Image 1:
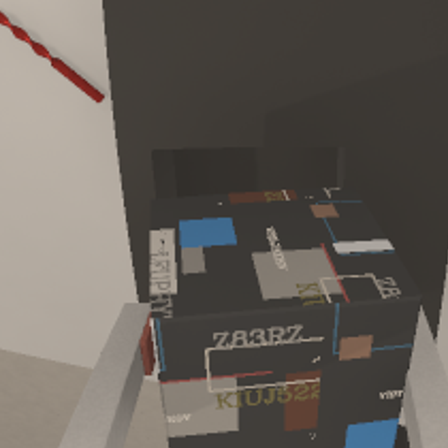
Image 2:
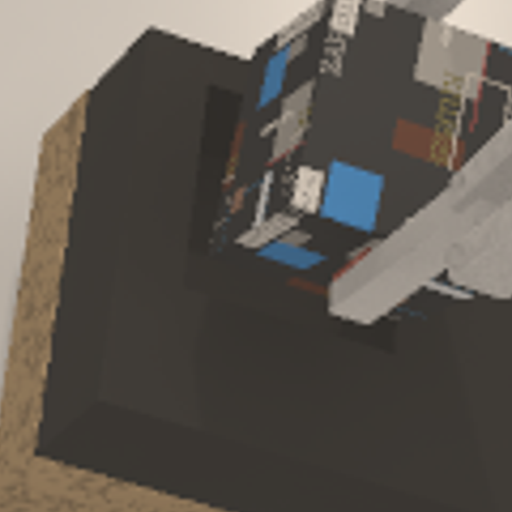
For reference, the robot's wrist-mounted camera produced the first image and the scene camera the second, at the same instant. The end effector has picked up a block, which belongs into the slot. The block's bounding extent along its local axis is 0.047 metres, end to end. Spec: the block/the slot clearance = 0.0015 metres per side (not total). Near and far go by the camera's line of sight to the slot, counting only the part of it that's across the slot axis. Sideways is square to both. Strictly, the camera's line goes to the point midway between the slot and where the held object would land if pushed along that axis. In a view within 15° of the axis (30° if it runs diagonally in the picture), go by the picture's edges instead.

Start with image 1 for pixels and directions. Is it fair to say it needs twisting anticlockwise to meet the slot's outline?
Yes
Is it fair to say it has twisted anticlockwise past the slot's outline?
No
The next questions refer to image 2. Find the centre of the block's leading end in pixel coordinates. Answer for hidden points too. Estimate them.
(331, 187)
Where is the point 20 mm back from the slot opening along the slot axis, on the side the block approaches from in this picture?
(342, 180)
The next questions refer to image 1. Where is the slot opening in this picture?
(250, 234)
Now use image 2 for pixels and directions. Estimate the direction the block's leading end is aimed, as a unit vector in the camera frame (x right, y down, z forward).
[-0.36, 0.30, 0.88]
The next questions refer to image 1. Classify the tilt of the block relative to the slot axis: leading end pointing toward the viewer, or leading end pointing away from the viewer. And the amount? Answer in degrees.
1° toward
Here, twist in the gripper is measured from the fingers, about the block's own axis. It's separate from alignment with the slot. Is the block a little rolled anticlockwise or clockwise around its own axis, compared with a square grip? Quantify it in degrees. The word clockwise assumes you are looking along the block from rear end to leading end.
2° clockwise
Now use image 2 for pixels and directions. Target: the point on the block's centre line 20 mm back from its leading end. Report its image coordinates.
(369, 164)
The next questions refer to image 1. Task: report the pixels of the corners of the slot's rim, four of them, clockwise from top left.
(151, 149), (345, 147), (338, 310), (169, 310)
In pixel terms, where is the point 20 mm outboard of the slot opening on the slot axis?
(244, 270)
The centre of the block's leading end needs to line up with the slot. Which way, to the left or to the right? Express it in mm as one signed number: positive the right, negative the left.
-2.6
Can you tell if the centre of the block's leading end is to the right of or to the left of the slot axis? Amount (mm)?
2.6 mm right
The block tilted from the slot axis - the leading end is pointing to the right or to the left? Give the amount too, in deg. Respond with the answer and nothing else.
11° left
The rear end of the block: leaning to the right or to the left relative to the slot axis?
Right
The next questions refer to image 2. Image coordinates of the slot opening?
(300, 217)
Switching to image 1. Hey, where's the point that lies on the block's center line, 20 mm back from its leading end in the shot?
(266, 325)
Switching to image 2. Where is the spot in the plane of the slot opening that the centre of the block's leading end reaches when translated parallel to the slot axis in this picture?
(290, 223)
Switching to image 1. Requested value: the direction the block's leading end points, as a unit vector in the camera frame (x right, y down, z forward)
[-0.19, -0.59, 0.78]
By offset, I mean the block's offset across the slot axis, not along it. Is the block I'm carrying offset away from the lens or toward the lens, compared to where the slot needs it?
It's offset away from the lens.
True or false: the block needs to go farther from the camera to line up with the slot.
False
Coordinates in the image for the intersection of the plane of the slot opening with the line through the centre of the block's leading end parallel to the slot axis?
(258, 241)
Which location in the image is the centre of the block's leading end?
(254, 277)
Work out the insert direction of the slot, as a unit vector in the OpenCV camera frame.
[0.00, -0.56, 0.83]
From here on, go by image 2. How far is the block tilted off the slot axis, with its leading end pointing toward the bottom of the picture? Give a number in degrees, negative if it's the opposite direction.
-4
